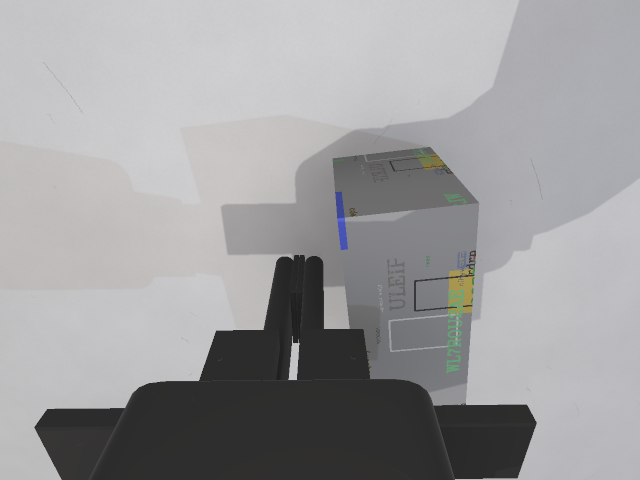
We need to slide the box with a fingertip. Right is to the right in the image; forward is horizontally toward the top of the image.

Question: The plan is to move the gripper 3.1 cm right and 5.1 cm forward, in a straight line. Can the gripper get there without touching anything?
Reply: No.

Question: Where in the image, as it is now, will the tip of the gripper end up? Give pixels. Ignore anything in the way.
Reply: (386, 154)
